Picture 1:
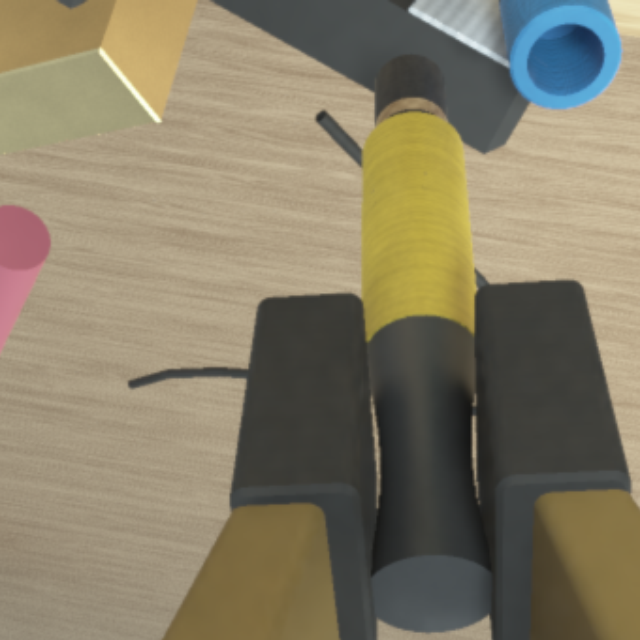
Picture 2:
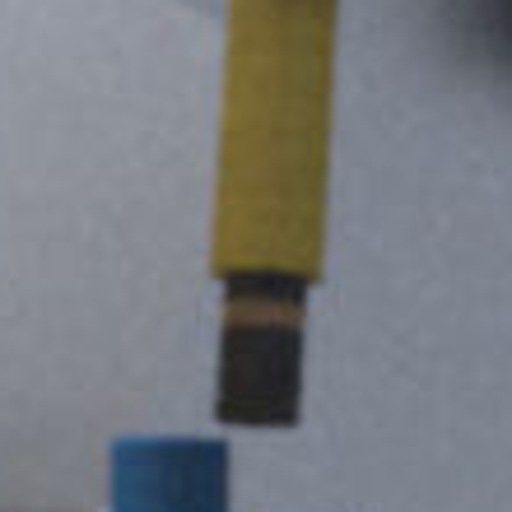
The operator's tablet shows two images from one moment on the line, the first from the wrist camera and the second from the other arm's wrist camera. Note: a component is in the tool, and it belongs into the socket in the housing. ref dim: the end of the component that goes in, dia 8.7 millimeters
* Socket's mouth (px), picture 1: (565, 60)
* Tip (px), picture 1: (409, 84)
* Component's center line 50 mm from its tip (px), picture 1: (421, 365)
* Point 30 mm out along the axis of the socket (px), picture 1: (597, 196)
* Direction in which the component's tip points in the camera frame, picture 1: [0.03, -0.76, 0.65]
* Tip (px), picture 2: (256, 425)
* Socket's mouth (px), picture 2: (170, 437)
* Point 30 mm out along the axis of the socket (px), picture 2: (174, 179)
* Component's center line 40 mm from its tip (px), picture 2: (280, 49)
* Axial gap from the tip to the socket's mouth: 0.8 mm
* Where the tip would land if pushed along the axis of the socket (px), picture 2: (256, 433)
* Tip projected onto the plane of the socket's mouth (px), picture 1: (409, 81)

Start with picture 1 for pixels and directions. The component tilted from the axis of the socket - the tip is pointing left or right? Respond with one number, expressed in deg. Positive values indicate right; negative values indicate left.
1

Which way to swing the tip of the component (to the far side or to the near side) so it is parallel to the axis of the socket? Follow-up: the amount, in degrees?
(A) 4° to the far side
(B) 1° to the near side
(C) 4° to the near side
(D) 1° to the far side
A

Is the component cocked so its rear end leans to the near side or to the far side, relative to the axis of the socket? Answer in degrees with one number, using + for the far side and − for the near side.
4
